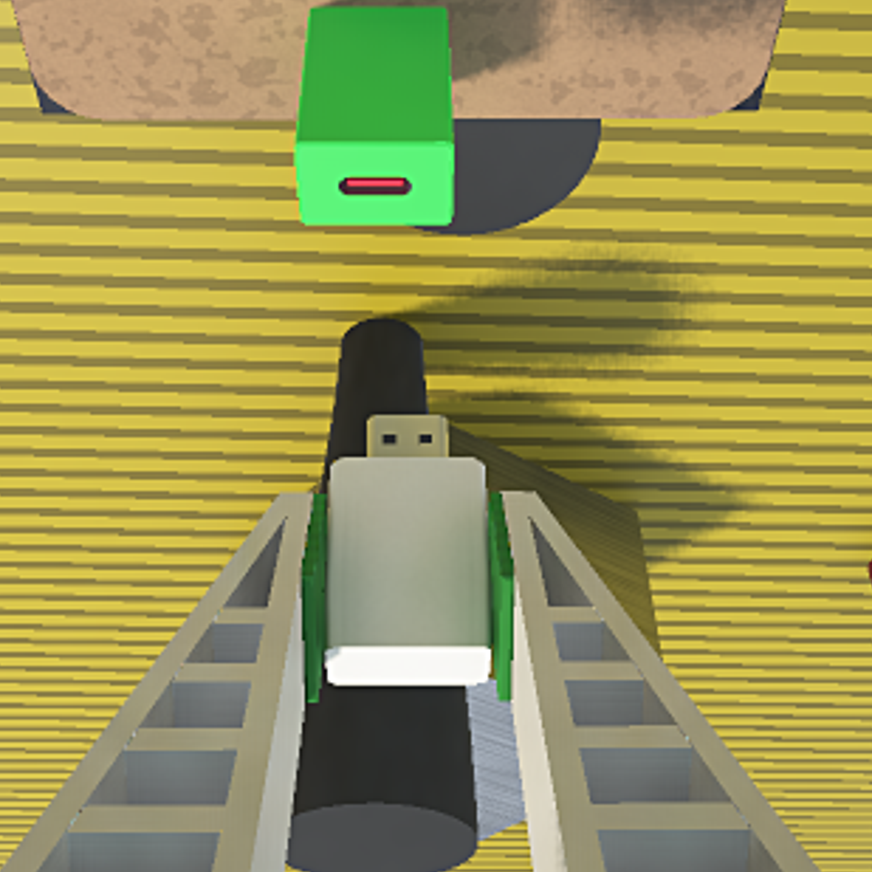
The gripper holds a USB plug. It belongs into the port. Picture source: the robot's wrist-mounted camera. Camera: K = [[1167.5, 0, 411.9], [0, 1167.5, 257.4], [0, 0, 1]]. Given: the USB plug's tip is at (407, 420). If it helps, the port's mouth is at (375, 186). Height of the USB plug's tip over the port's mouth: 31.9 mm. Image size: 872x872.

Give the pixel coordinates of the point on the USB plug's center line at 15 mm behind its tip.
(407, 548)

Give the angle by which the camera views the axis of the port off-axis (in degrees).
40.5°

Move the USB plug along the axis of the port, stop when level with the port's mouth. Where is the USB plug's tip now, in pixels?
(406, 214)

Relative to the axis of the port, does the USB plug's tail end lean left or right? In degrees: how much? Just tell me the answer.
0.0°

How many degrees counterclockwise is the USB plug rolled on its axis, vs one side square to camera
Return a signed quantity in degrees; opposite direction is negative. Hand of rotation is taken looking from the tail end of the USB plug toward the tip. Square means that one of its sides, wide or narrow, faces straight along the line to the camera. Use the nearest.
0.0

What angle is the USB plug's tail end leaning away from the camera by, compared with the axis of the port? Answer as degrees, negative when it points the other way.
+1.2

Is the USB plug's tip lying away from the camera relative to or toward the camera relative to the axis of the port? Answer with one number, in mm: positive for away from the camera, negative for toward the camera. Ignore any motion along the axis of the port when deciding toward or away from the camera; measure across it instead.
+4

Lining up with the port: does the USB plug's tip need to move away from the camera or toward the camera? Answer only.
toward
